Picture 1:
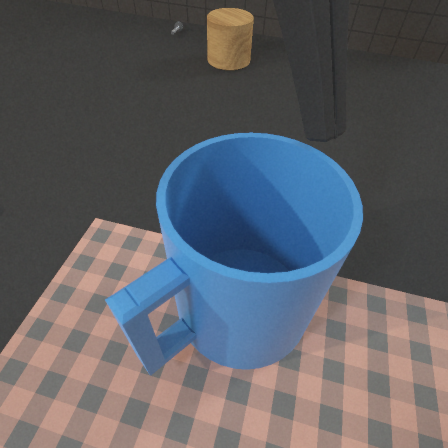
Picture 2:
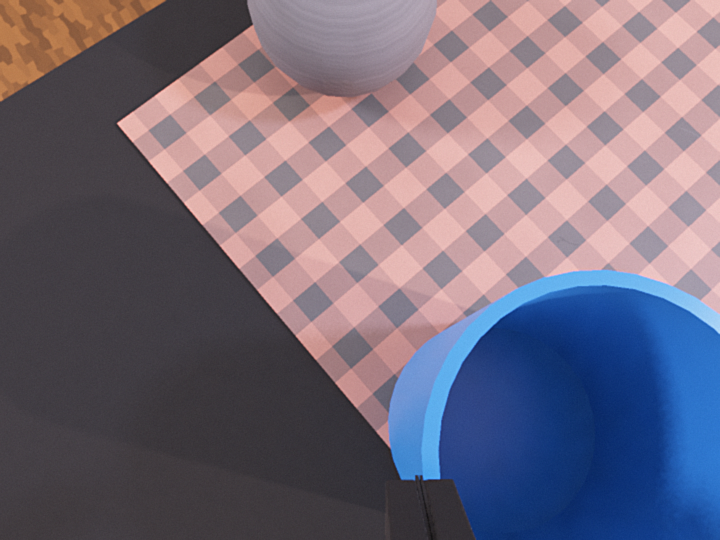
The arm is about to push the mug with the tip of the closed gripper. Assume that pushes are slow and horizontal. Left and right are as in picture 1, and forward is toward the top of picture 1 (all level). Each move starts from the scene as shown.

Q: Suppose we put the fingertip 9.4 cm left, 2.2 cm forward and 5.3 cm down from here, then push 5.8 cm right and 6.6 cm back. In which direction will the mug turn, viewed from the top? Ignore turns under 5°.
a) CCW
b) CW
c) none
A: a

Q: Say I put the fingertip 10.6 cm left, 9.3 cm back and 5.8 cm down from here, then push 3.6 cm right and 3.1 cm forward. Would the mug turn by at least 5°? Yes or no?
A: No

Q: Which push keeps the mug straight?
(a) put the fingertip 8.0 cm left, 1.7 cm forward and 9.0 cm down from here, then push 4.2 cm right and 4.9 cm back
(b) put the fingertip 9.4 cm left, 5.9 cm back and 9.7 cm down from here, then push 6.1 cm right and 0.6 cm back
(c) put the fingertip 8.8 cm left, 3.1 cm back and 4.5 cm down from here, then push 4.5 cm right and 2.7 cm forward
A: (a)

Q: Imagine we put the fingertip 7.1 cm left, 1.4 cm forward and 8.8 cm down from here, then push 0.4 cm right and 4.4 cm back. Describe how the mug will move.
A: It slides, and turns counterclockwise by about 20° (seen from above).

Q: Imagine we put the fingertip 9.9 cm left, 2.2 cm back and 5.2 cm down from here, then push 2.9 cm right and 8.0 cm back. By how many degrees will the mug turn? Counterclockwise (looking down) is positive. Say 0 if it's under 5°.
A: 25
